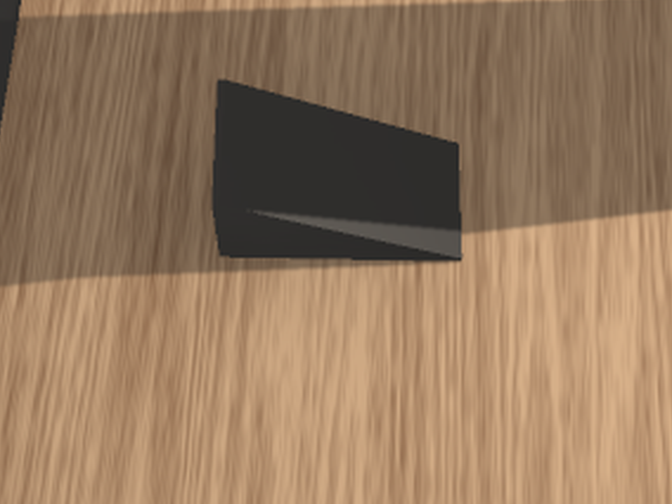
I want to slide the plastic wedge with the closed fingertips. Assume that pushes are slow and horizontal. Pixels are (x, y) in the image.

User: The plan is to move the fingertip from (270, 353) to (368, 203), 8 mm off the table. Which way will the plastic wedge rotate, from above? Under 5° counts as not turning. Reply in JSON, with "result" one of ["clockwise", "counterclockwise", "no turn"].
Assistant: {"result": "counterclockwise"}
